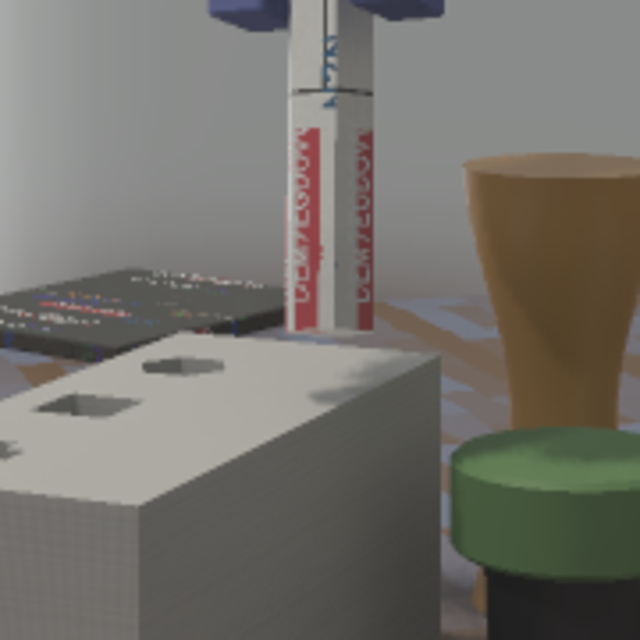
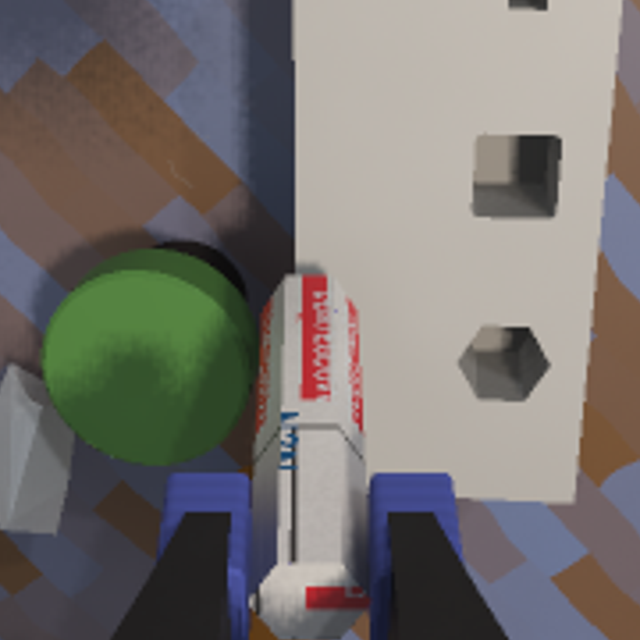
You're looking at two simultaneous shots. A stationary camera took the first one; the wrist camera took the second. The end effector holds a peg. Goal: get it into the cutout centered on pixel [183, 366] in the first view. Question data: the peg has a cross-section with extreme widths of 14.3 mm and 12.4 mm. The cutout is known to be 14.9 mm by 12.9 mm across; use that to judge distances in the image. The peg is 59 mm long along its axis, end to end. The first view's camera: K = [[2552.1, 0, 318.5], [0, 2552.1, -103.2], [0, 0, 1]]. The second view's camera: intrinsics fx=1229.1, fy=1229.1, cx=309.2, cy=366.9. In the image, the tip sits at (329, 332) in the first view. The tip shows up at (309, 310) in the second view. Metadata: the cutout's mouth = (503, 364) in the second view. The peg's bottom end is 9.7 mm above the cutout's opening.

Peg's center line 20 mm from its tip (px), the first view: (330, 196)
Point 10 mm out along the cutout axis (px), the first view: (183, 302)
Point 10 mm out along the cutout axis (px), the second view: (506, 389)
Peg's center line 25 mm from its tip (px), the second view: (309, 414)
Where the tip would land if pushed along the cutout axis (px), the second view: (315, 289)
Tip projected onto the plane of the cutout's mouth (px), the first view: (329, 397)
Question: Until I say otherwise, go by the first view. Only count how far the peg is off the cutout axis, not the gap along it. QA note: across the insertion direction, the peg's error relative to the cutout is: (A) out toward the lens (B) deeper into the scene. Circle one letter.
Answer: A
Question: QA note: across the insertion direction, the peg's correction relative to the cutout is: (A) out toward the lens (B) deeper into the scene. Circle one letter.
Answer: B
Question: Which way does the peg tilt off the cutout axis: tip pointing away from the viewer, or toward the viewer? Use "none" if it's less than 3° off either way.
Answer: Toward
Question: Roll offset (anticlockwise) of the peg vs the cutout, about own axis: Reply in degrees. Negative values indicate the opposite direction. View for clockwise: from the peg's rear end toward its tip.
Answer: -1
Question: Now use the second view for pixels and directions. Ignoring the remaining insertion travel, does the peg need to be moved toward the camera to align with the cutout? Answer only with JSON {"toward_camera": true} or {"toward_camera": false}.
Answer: {"toward_camera": false}
